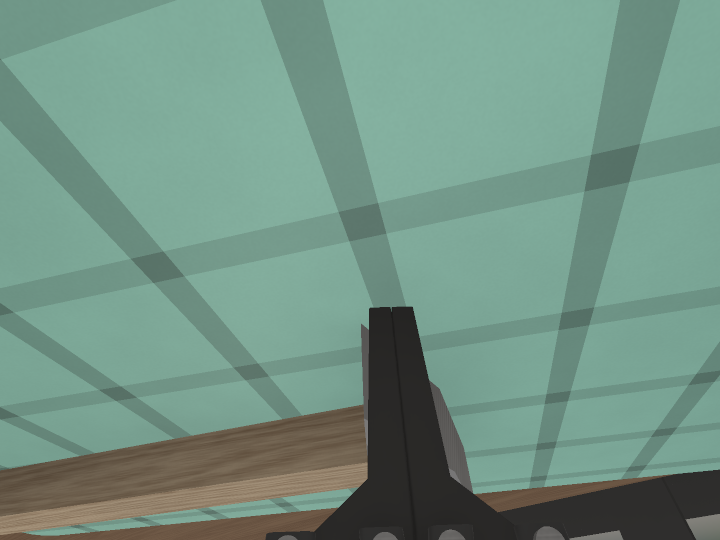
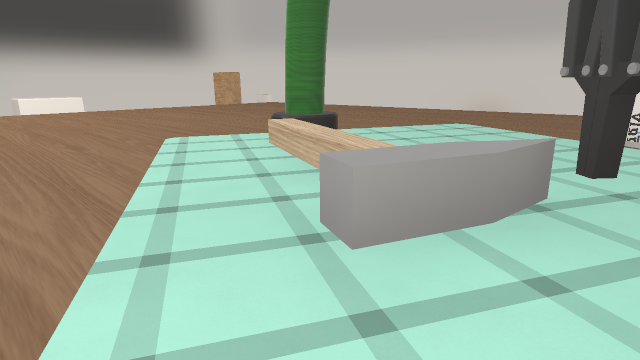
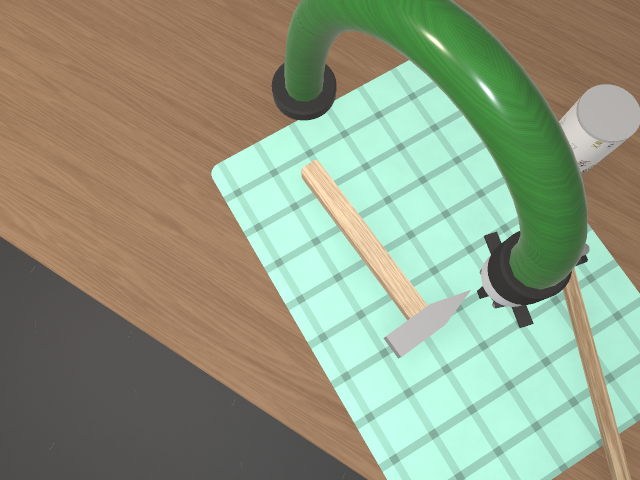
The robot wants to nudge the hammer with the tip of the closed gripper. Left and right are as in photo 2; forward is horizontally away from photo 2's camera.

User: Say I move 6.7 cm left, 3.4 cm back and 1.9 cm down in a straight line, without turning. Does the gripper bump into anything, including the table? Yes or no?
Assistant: Yes
